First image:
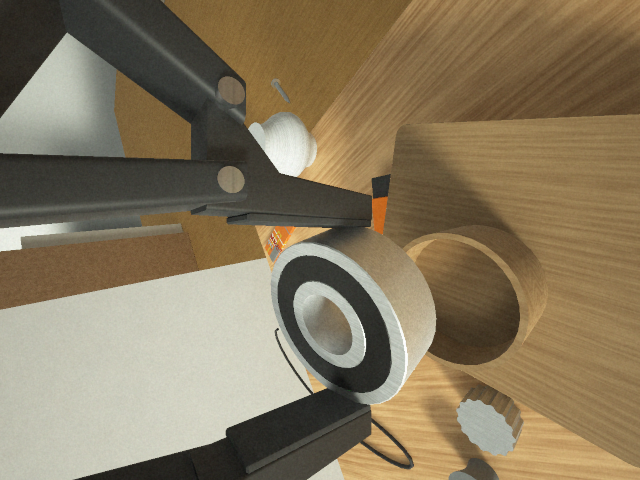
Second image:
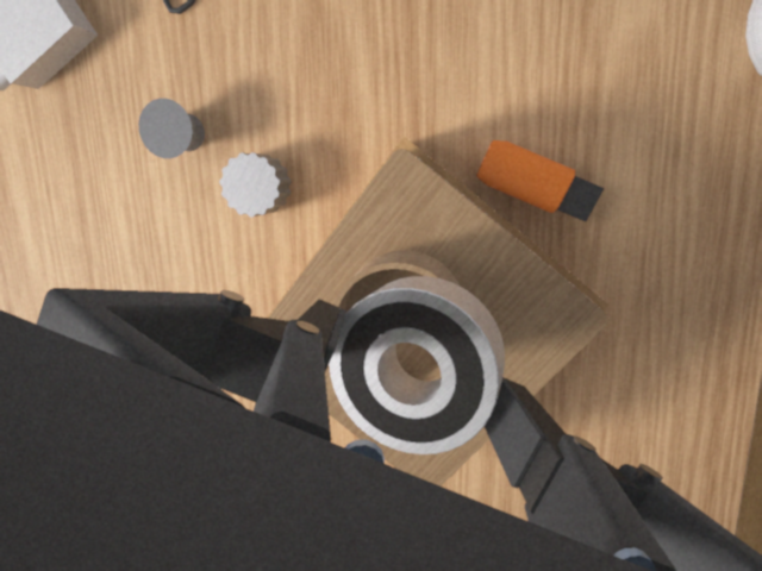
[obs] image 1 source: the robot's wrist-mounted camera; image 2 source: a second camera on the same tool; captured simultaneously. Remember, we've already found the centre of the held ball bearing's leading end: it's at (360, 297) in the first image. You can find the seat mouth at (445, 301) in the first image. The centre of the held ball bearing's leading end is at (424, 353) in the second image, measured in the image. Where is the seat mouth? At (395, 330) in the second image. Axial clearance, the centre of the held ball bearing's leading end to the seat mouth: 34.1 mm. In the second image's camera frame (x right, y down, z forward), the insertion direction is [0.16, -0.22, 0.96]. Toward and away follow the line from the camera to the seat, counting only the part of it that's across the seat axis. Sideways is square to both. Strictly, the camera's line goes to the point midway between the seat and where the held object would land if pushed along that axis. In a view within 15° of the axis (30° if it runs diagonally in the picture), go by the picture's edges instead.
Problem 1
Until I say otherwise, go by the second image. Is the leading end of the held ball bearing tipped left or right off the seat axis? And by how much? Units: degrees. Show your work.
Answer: Leading end at (424, 353)
10 mm back along its center line: (414, 365)
If it were straight, that would be at (421, 366)
The difference has a component of 6.8 px left
At about 3.83 px/mm, that's 6.8 / 3.83 = 1.8 mm
Its tail end leans asin(1.8 / 10) = 10° that way, so its leading end points right
Final answer: Right, 10°
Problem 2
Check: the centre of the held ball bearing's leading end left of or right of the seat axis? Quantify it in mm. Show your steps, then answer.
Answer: Leading end at (424, 353), seat at (395, 330)
Gap along the axis ≈ 34.1 mm
Pushed straight in, it lands at (430, 318)
Its miss has a component of 30.0 px right
Scale that way ≈ 2.83 px/mm
Offset = 30.0 / 2.83 = 10.6 mm
Final answer: Right, 10.6 mm
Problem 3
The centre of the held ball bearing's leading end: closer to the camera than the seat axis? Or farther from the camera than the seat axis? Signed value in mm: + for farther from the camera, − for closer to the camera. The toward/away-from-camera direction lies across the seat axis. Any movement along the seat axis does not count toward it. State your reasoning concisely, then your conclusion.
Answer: The second image: leading end at (424, 353), seat at (395, 330)
The first image: leading end at (360, 297), seat at (445, 301)
Let g be the gap along the axis, d the offset away from the second image's camera, and s the offset to the right in the second image
s ≈ 10.6 mm
In the second image it looks 2.9 mm out along the axis: 0.33 g + 0.94 d - 0.09 s = 2.9
In the first image it looks 18.9 mm out along the axis: 0.51 g - 0.75 d - 0.42 s = 18.9
Solving: g = 34.2 mm, d = -7.9 mm
Final answer: -7.9
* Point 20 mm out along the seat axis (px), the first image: (416, 319)
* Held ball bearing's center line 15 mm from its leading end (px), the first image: (327, 323)
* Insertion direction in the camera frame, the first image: [0.72, -0.12, 0.68]
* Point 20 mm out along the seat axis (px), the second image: (388, 349)
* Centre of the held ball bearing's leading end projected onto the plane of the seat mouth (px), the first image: (418, 273)
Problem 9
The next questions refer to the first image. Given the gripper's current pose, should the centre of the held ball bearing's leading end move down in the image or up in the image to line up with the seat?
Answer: Down
